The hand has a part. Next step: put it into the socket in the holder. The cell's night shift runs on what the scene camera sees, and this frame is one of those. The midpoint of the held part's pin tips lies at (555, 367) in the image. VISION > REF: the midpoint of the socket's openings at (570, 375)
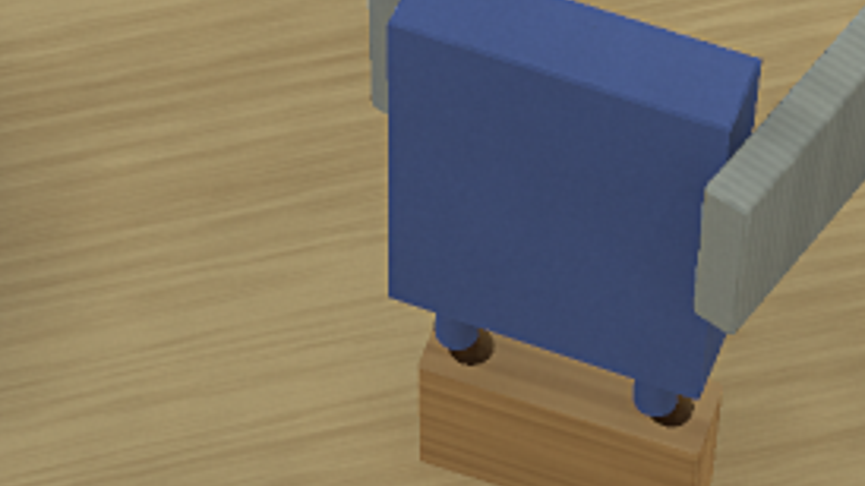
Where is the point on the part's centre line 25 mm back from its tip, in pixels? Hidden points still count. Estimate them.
(561, 254)
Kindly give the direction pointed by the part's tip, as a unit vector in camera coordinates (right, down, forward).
[-0.03, 0.64, 0.77]
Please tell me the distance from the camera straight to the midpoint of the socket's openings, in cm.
46.8 cm
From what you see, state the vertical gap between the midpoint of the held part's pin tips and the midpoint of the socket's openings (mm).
3
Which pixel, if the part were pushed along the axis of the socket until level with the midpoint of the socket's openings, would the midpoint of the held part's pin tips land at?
(554, 381)
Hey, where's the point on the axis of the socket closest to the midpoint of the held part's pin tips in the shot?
(571, 362)
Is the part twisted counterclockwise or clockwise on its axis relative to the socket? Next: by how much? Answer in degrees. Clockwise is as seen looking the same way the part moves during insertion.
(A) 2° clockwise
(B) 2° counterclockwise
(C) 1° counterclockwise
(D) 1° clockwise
A
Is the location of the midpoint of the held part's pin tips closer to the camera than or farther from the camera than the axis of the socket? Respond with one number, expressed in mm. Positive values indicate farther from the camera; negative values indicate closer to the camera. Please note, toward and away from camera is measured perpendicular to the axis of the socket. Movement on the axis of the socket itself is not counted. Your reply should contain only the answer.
-1
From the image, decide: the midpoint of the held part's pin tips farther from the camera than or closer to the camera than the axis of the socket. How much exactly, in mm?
1 mm closer
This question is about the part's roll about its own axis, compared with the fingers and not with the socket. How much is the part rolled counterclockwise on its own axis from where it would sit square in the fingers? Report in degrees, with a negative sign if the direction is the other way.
16
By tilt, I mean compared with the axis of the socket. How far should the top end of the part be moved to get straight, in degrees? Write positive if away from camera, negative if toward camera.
-3°
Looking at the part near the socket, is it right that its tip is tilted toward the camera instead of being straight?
Yes
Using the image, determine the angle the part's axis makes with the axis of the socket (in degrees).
3
